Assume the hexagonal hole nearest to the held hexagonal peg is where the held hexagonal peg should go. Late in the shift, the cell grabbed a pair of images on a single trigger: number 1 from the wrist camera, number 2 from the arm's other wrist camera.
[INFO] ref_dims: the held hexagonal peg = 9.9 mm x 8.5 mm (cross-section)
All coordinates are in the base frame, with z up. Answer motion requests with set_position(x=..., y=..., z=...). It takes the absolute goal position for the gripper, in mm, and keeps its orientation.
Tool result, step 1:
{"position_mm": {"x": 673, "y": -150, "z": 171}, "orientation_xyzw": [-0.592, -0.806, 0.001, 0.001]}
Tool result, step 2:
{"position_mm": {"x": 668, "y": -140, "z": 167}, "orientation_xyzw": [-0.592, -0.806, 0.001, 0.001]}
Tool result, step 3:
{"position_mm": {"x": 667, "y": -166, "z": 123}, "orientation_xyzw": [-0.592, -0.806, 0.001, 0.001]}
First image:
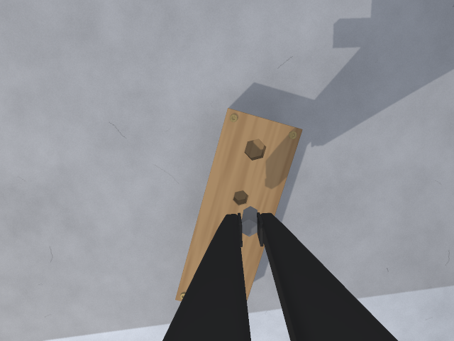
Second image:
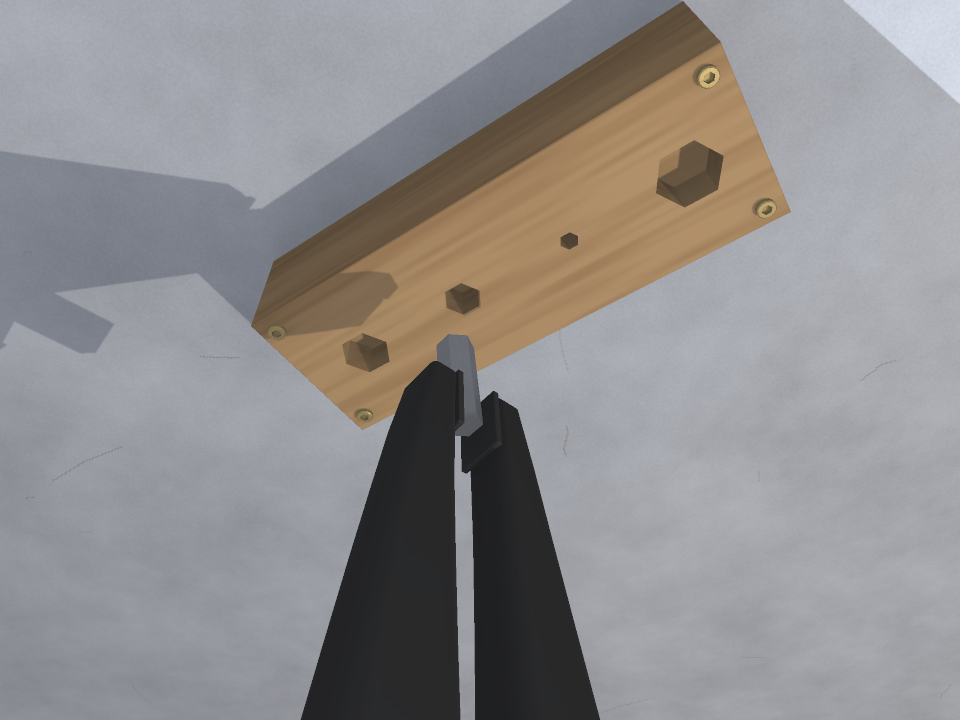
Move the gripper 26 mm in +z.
set_position(x=667, y=-166, z=149)
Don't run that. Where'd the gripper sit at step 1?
{"x": 673, "y": -150, "z": 171}
